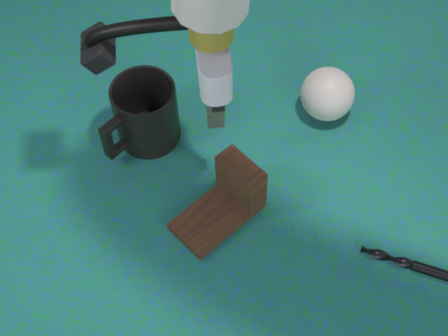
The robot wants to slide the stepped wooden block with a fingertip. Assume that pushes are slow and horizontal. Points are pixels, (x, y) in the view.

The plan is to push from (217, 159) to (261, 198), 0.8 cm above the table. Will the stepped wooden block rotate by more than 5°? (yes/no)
yes
